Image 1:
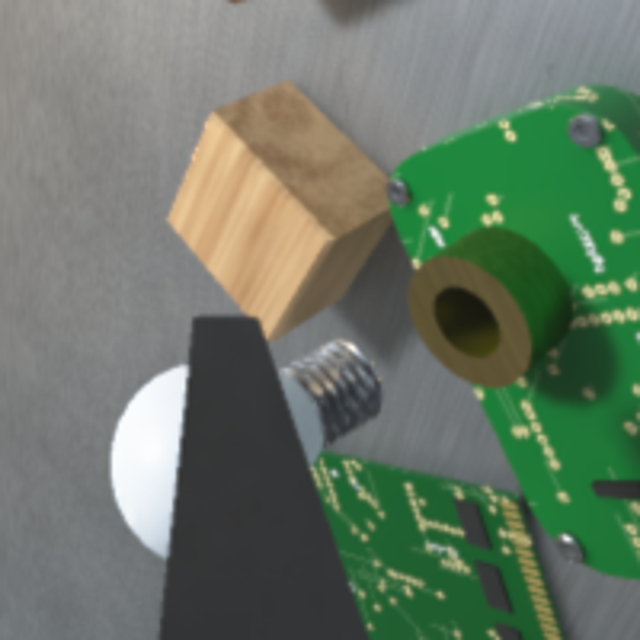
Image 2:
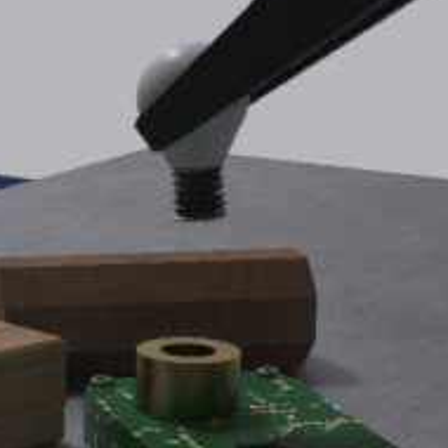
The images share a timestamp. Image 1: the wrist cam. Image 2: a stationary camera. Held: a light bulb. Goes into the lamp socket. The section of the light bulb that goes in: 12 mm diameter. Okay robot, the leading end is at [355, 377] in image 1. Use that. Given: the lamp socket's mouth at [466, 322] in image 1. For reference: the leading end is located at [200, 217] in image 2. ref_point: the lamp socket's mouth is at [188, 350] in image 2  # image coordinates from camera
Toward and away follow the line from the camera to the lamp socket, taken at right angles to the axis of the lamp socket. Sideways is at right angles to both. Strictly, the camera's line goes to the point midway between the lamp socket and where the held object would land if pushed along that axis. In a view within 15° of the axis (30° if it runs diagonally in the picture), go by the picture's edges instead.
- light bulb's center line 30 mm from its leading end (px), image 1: [185, 474]
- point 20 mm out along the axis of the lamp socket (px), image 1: [390, 379]
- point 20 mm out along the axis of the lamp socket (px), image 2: [191, 261]
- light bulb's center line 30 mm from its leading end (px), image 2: [191, 81]
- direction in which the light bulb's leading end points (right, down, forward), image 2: [0.09, 0.98, 0.19]
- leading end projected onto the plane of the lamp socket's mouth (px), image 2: [195, 344]
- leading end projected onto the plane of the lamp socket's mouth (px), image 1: [468, 294]

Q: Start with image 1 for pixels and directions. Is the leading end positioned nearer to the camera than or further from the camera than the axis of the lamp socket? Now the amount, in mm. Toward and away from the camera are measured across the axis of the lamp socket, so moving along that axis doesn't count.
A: nearer, 4 mm

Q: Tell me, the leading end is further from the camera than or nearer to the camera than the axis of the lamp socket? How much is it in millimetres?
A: nearer, 4 mm

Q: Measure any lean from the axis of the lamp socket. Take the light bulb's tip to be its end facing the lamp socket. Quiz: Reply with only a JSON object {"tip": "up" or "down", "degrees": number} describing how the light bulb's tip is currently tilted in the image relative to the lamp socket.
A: {"tip": "down", "degrees": 5}

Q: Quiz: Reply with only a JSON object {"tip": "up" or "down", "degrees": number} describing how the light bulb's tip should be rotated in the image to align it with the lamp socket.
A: {"tip": "up", "degrees": 5}

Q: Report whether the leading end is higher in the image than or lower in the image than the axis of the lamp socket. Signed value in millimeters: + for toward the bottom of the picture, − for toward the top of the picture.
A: -3

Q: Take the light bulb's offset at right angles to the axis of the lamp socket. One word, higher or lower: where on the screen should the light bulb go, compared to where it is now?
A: lower

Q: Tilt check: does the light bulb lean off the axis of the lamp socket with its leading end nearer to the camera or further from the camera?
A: nearer

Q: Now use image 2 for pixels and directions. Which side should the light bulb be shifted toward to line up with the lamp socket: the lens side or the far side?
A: the lens side
